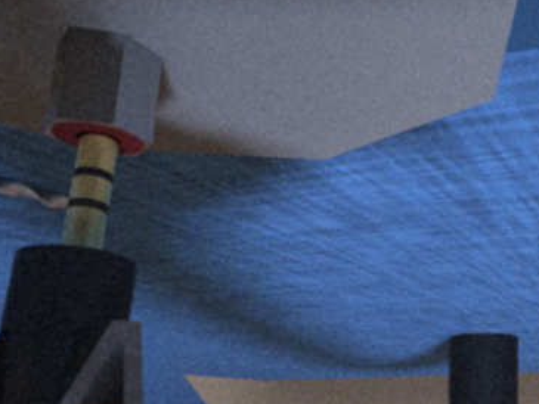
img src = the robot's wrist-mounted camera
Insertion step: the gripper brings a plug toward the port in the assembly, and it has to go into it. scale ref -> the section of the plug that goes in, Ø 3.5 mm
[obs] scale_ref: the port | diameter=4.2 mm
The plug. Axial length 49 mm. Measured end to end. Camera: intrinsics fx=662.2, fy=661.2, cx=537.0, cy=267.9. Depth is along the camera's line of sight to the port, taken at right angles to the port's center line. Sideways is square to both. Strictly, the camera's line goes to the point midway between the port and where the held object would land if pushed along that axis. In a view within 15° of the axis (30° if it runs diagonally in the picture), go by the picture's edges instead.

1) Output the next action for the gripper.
Swing the plug's rear end 5° away from the camera, pivoting on its tip. Shift the plug 0.9 mm away from the camera. Then slide it straight in.
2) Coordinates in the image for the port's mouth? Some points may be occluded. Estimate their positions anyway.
[98, 138]
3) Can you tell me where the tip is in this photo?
[100, 138]
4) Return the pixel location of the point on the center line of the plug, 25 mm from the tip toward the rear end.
[59, 370]
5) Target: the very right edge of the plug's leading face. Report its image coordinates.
[113, 141]
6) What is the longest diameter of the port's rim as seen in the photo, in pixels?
46 px
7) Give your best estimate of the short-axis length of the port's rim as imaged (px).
13 px
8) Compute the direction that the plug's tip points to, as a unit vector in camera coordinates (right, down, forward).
[-0.05, -0.95, 0.31]
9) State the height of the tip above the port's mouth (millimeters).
0.3 mm
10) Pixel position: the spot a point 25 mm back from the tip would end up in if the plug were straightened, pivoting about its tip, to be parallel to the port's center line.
[67, 373]
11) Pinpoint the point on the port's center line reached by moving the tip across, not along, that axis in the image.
[98, 141]
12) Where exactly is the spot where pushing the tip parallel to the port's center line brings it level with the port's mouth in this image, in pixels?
[100, 136]
